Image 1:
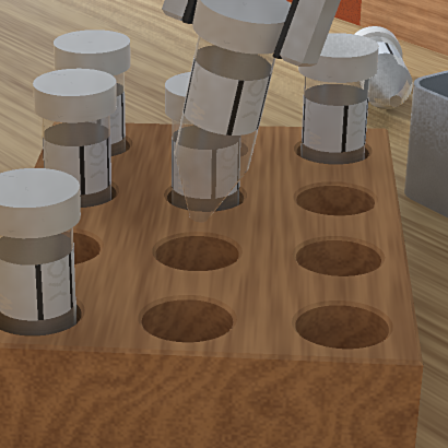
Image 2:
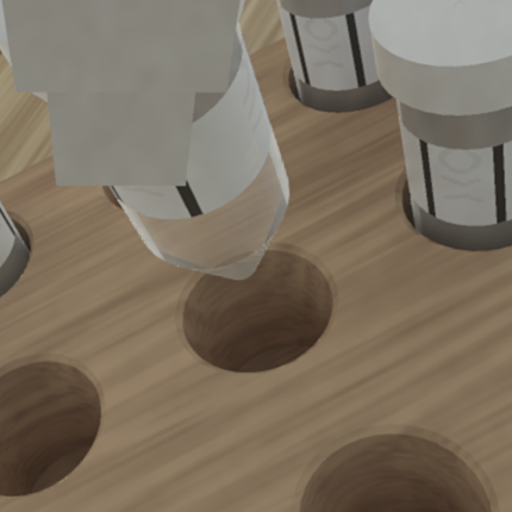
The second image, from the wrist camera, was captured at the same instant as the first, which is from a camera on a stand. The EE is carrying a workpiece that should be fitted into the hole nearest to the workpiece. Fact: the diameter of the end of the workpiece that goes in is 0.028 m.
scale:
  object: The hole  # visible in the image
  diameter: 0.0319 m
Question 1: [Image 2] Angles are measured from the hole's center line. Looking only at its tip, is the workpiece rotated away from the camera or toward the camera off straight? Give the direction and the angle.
Away from the camera, 11.5°
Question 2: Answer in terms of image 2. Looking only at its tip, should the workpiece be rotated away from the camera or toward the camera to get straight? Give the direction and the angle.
Toward the camera, 11.5°
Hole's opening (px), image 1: (197, 250)
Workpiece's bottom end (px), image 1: (198, 217)
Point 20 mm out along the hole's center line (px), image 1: (197, 202)
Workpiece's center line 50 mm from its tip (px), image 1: (225, 98)
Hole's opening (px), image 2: (254, 304)
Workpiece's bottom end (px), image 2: (239, 264)
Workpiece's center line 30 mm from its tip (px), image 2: (203, 184)
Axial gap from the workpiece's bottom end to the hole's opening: 14.1 mm
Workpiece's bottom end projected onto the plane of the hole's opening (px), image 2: (255, 306)
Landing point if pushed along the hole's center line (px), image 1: (198, 251)
